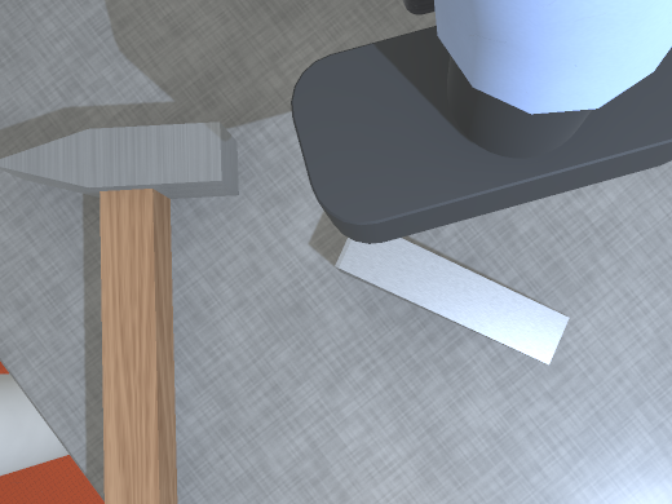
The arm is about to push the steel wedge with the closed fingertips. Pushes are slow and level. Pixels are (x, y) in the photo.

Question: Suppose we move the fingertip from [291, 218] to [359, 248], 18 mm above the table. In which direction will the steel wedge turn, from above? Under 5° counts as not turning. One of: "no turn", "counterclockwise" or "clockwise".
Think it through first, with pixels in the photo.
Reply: In the photo, it goes mostly right.
The center of mass is at [427, 281].
The push's line passes through the center of mass.
Pushing right, through the center of mass, slides it with almost no turn.
Answer: no turn
